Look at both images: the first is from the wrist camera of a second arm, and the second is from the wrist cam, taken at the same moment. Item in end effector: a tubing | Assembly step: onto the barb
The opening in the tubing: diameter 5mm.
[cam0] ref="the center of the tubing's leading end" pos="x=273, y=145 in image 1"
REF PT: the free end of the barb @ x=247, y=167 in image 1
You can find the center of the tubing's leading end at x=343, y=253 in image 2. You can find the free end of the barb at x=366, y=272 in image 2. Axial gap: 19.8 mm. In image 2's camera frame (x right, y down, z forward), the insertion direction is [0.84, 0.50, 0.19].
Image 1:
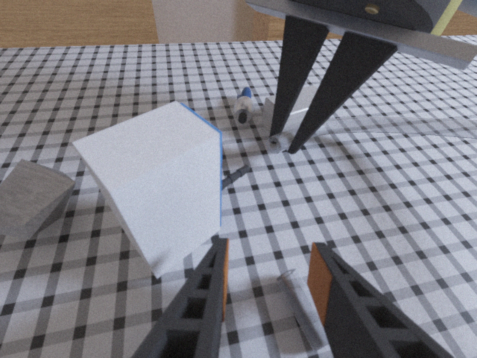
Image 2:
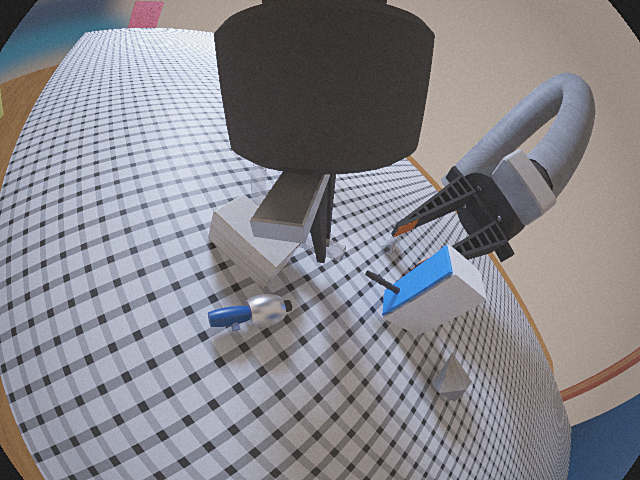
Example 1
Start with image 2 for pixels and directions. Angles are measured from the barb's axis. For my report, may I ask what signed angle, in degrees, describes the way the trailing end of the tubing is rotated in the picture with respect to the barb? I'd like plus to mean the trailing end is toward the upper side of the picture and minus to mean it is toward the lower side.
-11°
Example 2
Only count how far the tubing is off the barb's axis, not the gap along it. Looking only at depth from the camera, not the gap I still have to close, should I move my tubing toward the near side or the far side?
Toward the far side.
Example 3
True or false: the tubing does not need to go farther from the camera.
False
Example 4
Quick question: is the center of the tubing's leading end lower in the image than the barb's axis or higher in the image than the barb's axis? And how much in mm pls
Higher, 2 mm
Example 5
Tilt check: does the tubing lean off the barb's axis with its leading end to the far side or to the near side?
Near side
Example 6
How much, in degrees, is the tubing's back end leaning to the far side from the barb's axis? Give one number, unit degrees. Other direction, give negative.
7
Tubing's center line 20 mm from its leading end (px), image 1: x=292, y=136
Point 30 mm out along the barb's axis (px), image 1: x=284, y=143
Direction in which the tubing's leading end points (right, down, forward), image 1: [-0.66, 0.36, -0.66]
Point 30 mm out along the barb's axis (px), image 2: x=325, y=247
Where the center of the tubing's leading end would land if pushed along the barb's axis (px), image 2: x=370, y=270
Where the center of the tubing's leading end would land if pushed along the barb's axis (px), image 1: x=247, y=162
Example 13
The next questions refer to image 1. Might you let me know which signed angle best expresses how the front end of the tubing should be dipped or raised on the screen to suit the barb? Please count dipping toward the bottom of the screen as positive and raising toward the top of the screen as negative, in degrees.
+5°
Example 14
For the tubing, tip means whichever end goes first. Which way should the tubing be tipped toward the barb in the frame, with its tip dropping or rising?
dropping
